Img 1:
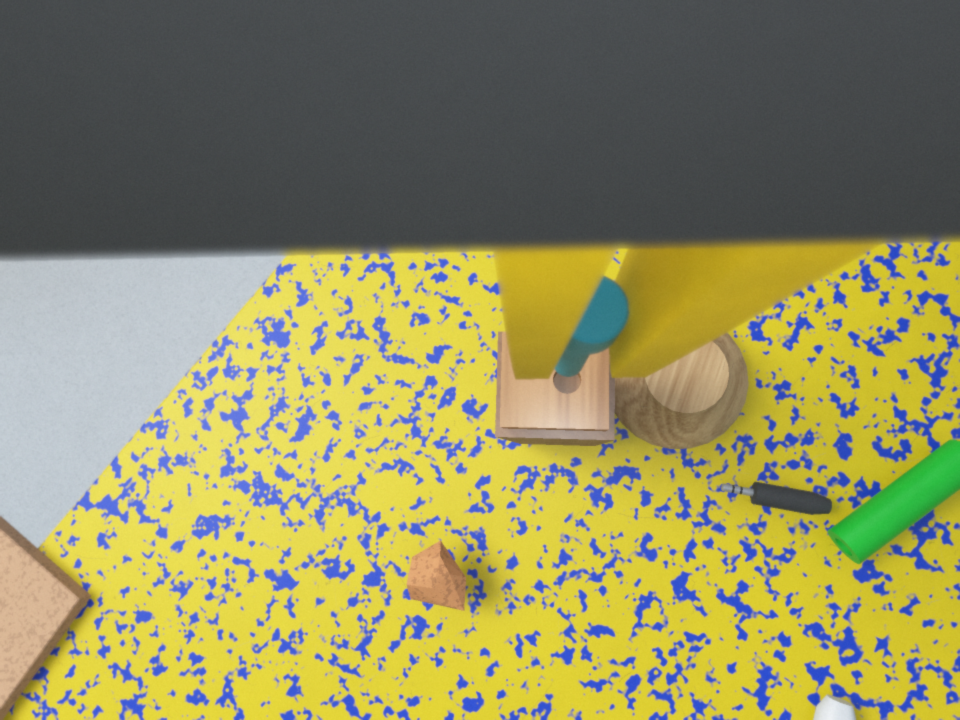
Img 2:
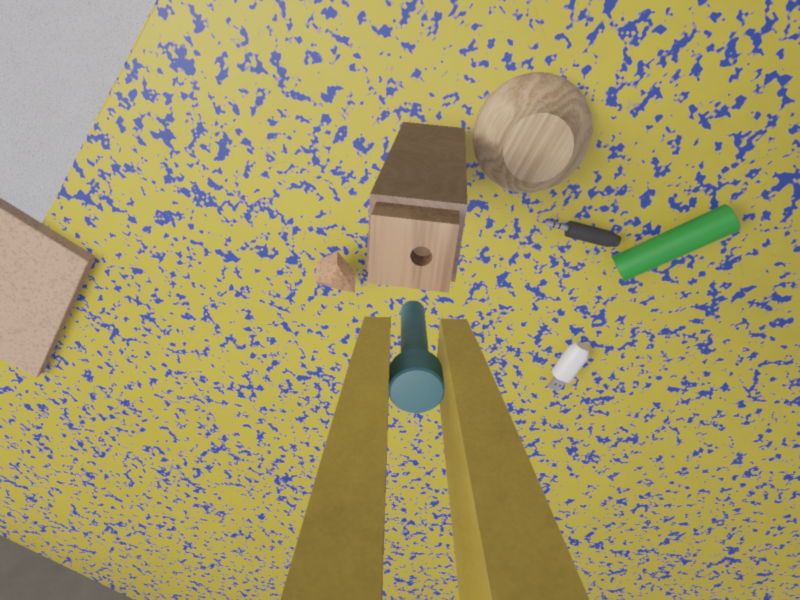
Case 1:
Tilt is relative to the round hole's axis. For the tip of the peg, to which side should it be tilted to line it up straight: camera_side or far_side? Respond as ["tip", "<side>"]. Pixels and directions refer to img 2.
["tip", "camera_side"]
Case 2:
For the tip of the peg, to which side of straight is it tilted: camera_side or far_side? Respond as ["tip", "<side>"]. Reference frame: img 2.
["tip", "far_side"]
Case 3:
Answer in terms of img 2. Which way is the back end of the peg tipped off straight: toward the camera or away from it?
The back end is tipped toward the camera.
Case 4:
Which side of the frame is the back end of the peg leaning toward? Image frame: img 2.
Right
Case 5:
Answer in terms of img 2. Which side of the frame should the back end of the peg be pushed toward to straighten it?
Left
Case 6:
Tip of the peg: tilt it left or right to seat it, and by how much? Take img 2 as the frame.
Right by 5°
